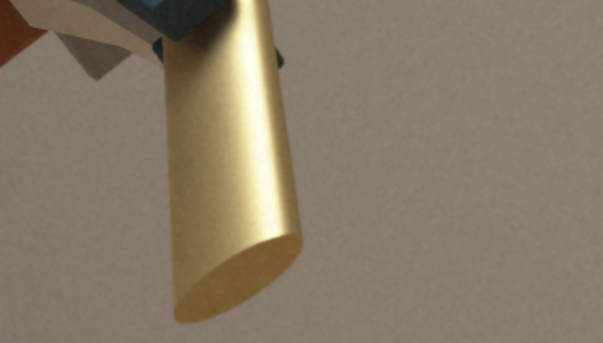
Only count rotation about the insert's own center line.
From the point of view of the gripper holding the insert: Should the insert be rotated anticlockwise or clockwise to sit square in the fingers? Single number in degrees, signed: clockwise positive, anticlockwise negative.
-16
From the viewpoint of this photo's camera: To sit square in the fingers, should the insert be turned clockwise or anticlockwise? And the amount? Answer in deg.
Clockwise, 16 degrees
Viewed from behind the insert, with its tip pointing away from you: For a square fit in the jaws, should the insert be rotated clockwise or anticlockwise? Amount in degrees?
Anticlockwise, 16 degrees
